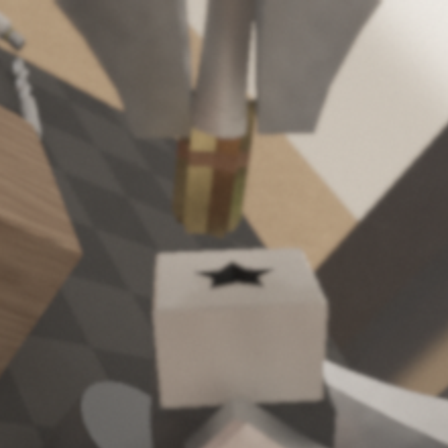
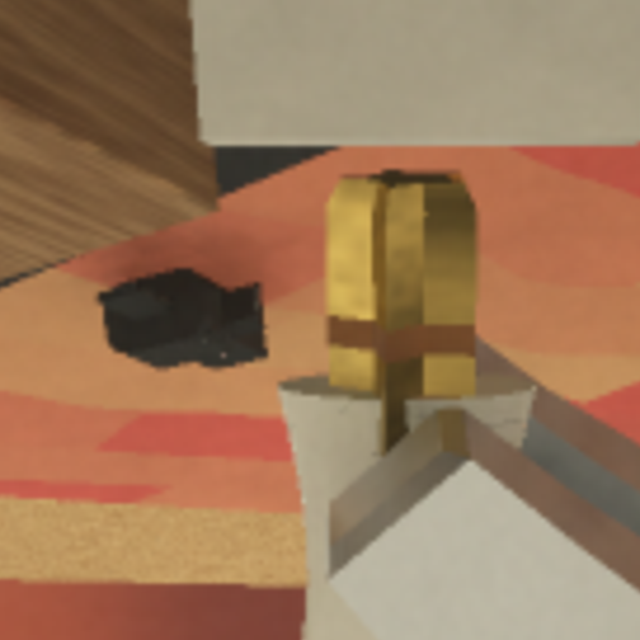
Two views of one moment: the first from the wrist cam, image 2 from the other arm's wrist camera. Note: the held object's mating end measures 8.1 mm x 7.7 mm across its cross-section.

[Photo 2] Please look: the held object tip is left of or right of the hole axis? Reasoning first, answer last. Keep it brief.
Tip at (408, 177), hole at (422, 89)
Gap along the axis ≈ 5.4 mm
Pushed straight in, it lands at (408, 72)
Its miss has a component of 13.7 px left
Scale that way ≈ 20.26 px/mm
Offset = 13.7 / 20.26 = 0.7 mm
Final answer: left

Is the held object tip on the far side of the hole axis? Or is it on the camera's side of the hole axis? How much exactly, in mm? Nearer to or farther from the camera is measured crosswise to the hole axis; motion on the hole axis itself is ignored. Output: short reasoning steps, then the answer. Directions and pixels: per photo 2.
Photo 2: tip at (408, 177), hole at (422, 89)
Photo 1: tip at (205, 229), hole at (234, 275)
Let g be the gap along the axis, d the offset away from photo 2's camera, and s the offset to the right in photo 2
s ≈ -0.7 mm
In photo 2 it looks 4.3 mm out along the axis: 0.97 g - 0.26 d = 4.3
In photo 1 it looks -3.3 mm across the axis (right is positive): -1.0 d + 0.05 s = -3.3
Solving: g = 5.3 mm, d = 3.3 mm
Final answer: far side, 3.3 mm

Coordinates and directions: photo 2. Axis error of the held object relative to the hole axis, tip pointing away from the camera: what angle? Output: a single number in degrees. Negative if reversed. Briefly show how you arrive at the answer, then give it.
Tip at (408, 177)
10 mm back along its center line: (407, 367)
If it were straight, that would be at (409, 357)
The difference has a component of 12.3 px towards the camera
At about 7.45 px/mm, that's 12.3 / 7.45 = 1.7 mm
Its back end leans asin(1.7 / 10) = 10° that way, so its tip points away from the camera
Final answer: +10
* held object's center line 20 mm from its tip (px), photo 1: (228, 27)
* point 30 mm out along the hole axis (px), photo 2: (422, 614)
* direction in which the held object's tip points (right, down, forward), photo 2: [0.01, -0.91, -0.41]
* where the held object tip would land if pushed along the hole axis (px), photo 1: (207, 274)
